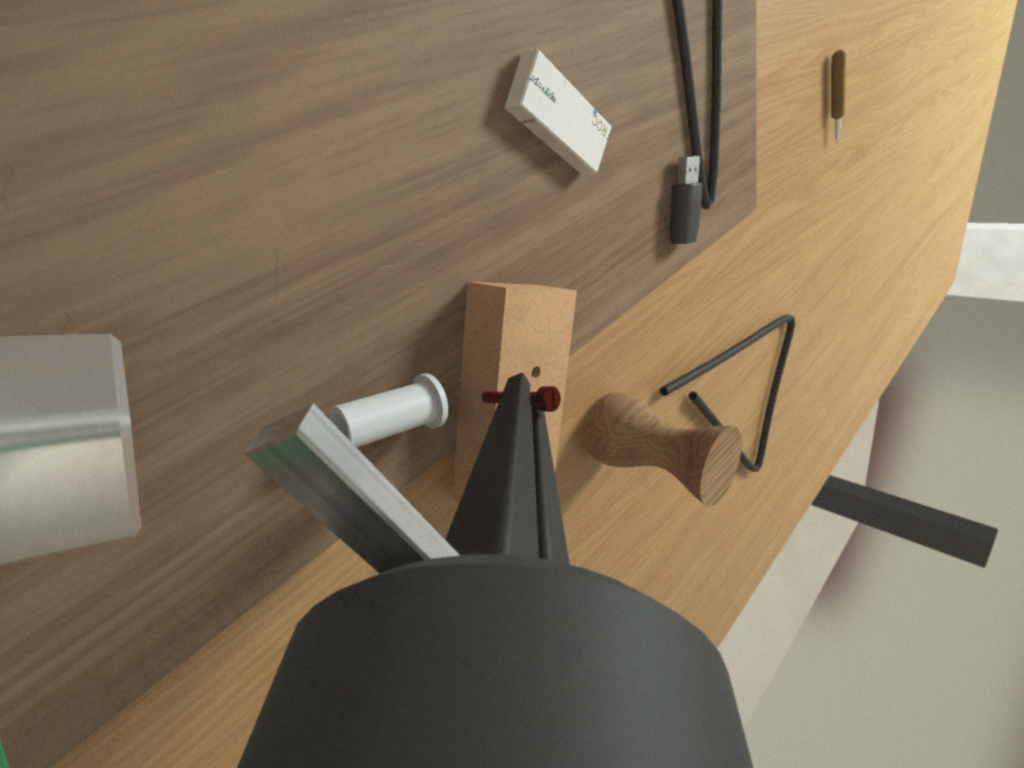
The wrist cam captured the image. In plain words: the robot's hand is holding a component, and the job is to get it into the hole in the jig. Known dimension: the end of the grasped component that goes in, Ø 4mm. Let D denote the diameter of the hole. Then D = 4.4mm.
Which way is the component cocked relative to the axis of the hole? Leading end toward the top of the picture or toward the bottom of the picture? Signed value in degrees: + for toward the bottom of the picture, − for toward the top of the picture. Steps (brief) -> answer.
Leading end at (485, 397)
20 mm back along its center line: (529, 398)
If it were straight, that would be at (528, 413)
The difference has a component of 15.0 px toward the top of the picture
At about 3.32 px/mm, that's 15.0 / 3.32 = 4.5 mm
Its rear end leans asin(4.5 / 20) = 13° that way, so its leading end points toward the bottom of the picture
Final answer: 13
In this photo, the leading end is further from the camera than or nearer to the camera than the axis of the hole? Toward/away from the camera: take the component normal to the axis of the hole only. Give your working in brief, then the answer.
Leading end at (485, 397), hole at (536, 372)
Gap along the axis ≈ 1.6 mm
Pushed straight in, it lands at (482, 395)
Its miss has a component of 43.2 px nearer to the camera
Scale that way ≈ 2.0 px/mm
Offset = 43.2 / 2.0 = 21.6 mm
Final answer: nearer
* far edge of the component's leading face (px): (489, 398)
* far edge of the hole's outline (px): (539, 374)
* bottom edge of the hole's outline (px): (534, 378)
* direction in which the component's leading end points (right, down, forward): [-0.70, 0.00, 0.71]
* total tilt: 13°
